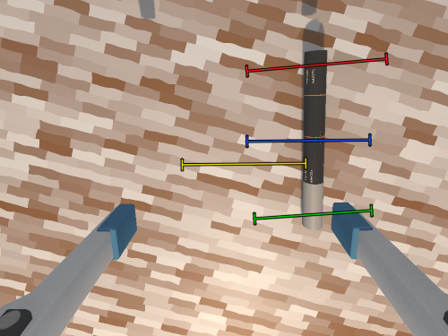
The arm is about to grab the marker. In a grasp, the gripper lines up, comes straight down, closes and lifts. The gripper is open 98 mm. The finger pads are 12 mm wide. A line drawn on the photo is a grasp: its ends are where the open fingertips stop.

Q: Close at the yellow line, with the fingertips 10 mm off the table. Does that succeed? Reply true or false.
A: false
